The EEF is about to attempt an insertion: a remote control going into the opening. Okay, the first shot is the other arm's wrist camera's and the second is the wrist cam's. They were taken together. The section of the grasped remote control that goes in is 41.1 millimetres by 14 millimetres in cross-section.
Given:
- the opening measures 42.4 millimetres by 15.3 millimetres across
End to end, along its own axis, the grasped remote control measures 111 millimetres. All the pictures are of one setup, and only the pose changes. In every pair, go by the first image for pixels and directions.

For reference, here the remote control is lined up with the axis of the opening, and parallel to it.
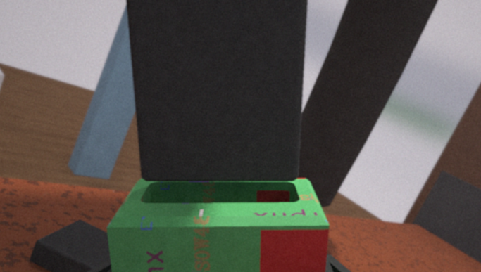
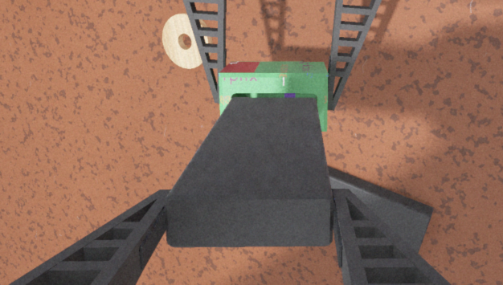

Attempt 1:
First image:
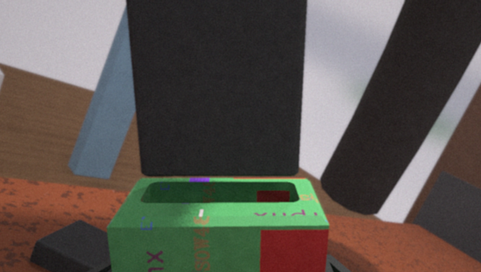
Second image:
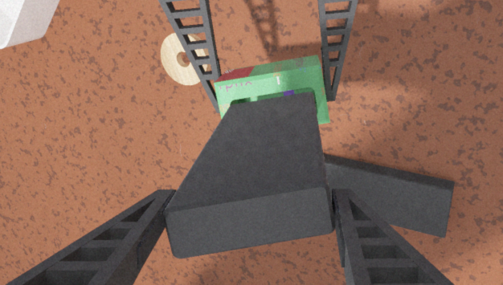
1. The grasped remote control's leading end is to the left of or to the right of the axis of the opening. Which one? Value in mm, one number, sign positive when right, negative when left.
+0.1
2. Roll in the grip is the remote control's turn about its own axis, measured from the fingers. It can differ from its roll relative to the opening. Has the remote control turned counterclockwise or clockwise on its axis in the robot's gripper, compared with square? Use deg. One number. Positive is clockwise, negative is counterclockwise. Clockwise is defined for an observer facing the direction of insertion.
-9.9
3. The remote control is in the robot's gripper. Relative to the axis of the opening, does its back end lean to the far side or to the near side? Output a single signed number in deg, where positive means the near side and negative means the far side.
0.0
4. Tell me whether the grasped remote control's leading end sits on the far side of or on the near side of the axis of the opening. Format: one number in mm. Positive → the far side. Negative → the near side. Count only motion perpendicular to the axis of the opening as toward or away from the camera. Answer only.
0.0
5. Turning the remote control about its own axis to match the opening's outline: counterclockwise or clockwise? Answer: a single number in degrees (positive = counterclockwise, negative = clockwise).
0.0
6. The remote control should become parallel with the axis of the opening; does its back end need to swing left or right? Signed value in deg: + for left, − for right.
-0.2

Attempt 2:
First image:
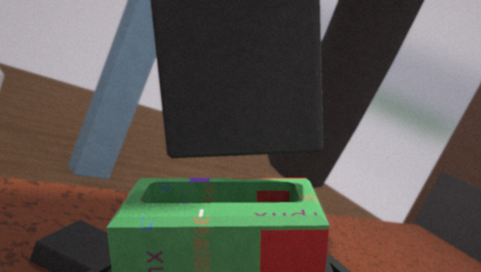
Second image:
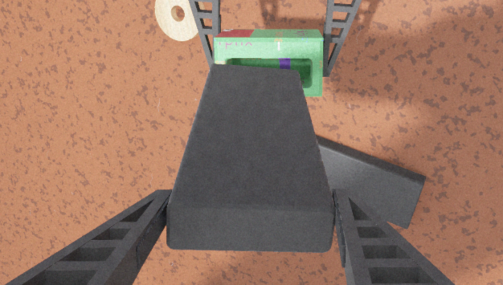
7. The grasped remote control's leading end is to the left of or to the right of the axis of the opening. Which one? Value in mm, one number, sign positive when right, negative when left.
+6.8
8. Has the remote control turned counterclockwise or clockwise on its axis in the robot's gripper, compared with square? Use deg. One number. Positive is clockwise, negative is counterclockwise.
+6.2
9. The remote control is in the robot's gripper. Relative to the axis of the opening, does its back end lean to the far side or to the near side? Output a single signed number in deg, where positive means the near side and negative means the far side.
-7.2
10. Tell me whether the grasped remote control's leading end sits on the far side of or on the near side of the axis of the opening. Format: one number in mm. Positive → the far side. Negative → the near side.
+0.9
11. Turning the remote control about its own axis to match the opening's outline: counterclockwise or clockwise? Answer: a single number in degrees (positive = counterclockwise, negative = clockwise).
+5.8
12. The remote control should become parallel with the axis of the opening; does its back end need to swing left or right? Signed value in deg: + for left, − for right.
-3.8

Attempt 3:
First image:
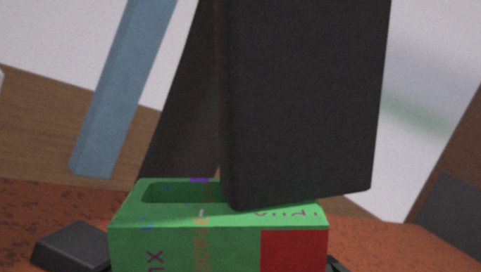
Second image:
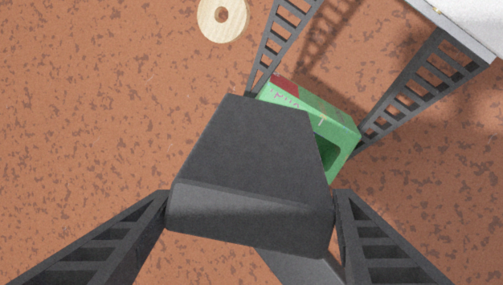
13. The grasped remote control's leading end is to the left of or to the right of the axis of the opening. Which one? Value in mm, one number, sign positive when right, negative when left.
+20.8
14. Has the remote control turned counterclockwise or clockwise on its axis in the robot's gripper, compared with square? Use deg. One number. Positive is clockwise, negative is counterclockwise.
+13.9
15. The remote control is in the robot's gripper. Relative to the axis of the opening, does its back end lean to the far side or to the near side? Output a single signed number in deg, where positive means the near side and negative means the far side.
+1.3
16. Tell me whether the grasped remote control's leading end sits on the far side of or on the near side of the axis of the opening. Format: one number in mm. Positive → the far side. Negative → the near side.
-1.5
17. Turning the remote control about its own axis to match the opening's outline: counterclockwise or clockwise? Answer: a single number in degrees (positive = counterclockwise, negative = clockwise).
-17.4
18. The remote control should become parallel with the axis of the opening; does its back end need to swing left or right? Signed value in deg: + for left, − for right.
-0.8

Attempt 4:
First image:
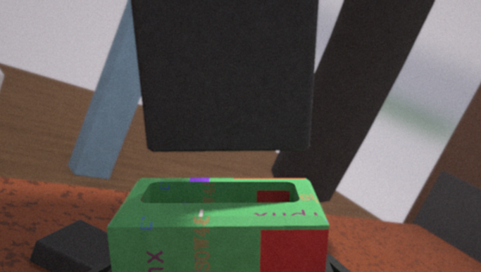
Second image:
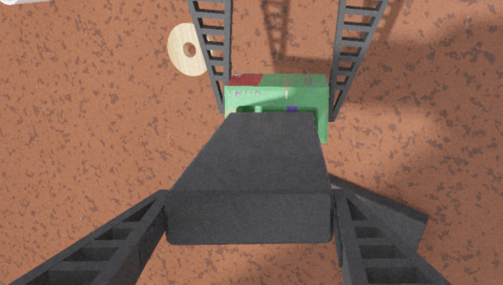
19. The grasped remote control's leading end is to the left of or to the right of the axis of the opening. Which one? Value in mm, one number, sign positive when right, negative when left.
+2.3
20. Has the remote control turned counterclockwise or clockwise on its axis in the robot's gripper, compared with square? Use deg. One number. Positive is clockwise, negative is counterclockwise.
0.0
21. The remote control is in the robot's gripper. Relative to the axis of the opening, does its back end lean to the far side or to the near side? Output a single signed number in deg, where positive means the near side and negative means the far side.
+4.3
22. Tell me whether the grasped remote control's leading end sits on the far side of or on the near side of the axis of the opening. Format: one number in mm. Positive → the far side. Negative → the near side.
-1.2
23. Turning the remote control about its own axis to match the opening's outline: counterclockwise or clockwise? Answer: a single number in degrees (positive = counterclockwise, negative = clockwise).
-0.8
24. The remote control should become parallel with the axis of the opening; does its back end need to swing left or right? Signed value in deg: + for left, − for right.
-0.8
